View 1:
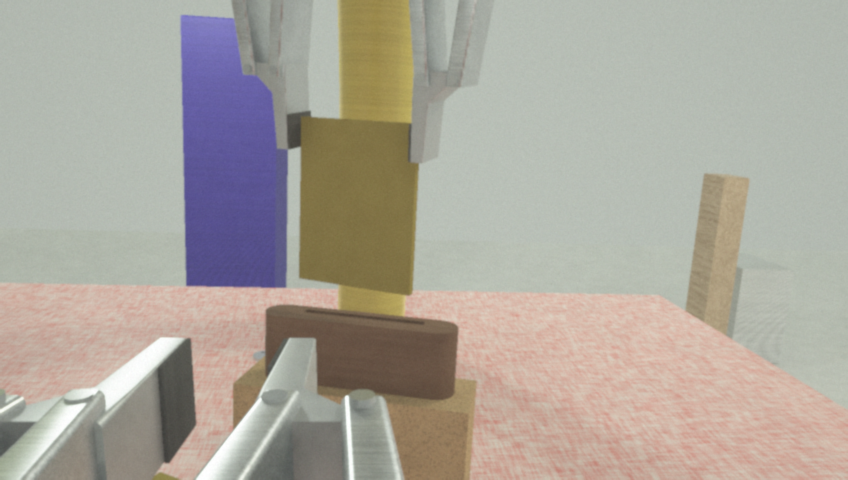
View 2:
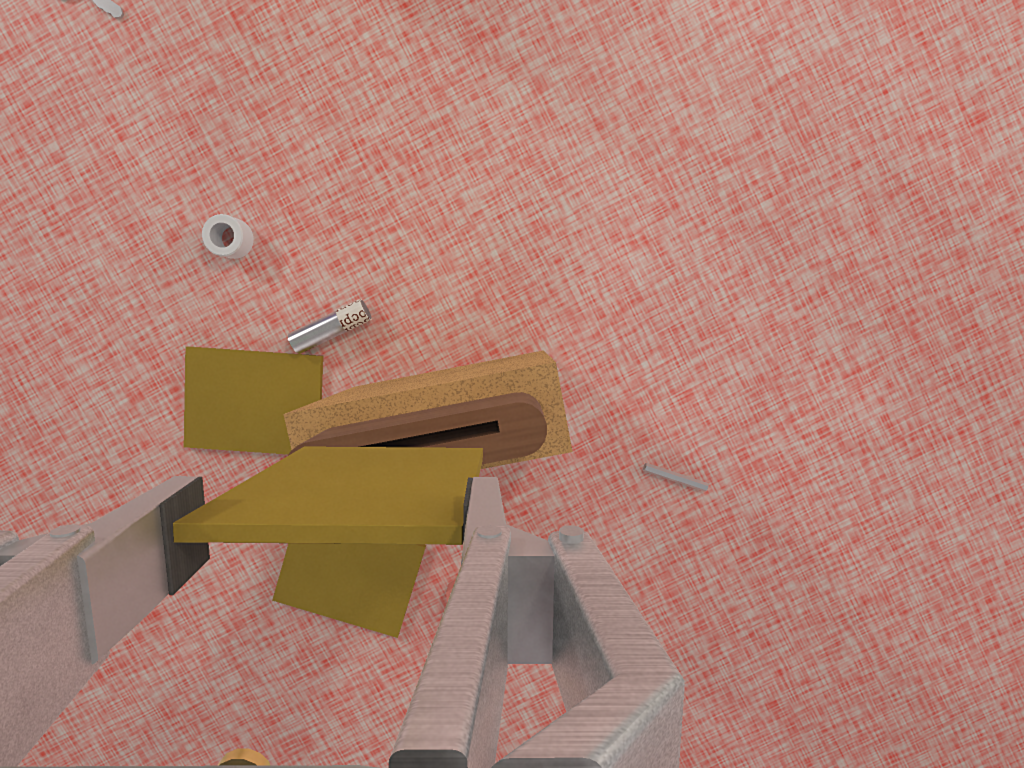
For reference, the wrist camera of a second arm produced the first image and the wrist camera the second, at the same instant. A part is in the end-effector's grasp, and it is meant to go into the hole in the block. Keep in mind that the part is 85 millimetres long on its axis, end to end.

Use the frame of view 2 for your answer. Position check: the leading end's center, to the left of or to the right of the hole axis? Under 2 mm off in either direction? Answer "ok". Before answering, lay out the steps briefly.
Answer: Leading end at [393, 453], hole at [416, 441]
Gap along the axis ≈ 16.1 mm
Pushed straight in, it lands at [401, 444]
Its miss has a component of 14.9 px to the left
Scale that way ≈ 2.6 px/mm
Offset = 14.9 / 2.6 = 5.7 mm
=> left
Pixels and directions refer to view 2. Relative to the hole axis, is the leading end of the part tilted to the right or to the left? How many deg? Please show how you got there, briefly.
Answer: Leading end at [393, 453]
50 mm back along its center line: [358, 491]
If it were straight, that would be at [358, 491]
The difference has a component of 0.0 px to the right
At about 3.6 px/mm, that's 0.0 / 3.6 = 0.0 mm
Its tail end leans asin(0.0 / 50) = 0° that way
=> 0 deg
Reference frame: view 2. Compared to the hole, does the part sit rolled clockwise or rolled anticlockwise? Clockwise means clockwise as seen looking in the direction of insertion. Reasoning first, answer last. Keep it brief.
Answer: Across its leading end, its midline runs from [304, 452] to [482, 453]
Matched to the hole, that would run from [306, 469] to [481, 436]
So it's rolled about 11° clockwise
=> clockwise
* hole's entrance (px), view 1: [363, 316]
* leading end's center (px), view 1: [354, 286]
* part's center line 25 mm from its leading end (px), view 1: [355, 238]
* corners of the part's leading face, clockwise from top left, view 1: [298, 278], [303, 276], [412, 294], [409, 296]
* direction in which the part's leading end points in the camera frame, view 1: [-0.05, 0.98, 0.20]
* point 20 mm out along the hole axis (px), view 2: [407, 452]
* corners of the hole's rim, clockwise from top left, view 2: [333, 451], [497, 420], [500, 432], [336, 463]
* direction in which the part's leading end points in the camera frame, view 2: [0.00, -0.10, 1.00]
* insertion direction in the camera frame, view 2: [0.00, -0.10, 1.00]
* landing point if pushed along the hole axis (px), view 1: [353, 315]
